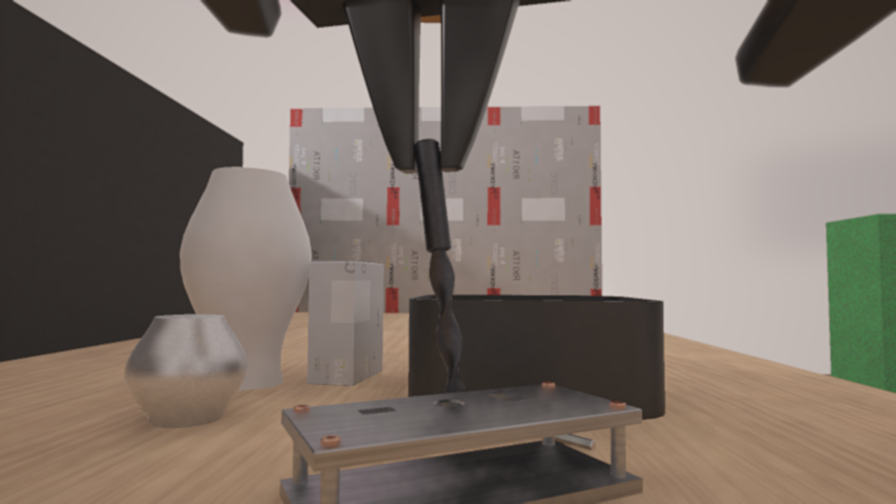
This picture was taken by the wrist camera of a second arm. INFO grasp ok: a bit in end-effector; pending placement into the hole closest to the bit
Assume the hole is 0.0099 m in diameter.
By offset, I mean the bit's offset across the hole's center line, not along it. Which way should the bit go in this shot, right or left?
It should go left.

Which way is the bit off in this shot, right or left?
It's off to the right.

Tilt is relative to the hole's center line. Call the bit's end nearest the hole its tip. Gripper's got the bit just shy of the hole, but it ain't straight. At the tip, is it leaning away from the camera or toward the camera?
Toward

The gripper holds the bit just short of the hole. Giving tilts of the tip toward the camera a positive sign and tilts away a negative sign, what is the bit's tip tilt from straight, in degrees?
+1.5°

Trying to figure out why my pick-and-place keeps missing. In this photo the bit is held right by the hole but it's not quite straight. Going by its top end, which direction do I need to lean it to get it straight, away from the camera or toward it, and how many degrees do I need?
Toward the camera, 1.5°

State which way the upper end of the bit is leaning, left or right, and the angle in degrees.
Left, 6.9 degrees

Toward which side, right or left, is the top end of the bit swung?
left

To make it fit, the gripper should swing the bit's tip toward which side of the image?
Left

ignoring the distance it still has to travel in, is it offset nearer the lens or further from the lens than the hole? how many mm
further from the lens, 3.8 mm
